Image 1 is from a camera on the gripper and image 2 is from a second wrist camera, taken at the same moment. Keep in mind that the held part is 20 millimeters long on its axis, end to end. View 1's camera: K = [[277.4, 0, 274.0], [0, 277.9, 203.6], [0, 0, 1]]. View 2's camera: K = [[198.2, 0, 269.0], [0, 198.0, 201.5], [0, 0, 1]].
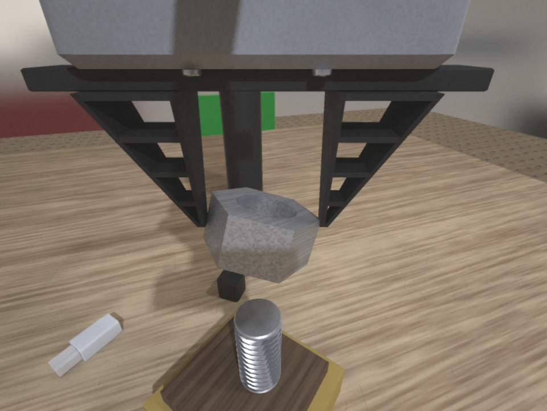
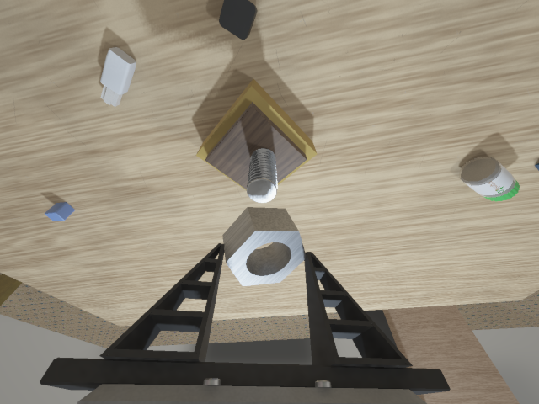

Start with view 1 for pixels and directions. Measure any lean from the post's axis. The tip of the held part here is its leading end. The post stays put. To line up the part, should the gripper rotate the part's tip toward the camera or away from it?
Rotate the tip 11° away from the camera.
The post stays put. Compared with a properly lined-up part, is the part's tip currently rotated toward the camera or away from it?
The tip is rotated 11° toward the camera.
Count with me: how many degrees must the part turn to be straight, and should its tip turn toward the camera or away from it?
11 degrees, away from the camera.
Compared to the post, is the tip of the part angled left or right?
Left.
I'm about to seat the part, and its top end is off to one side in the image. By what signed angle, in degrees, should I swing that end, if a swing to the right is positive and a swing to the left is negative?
-15°
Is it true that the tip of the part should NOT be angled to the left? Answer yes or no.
yes
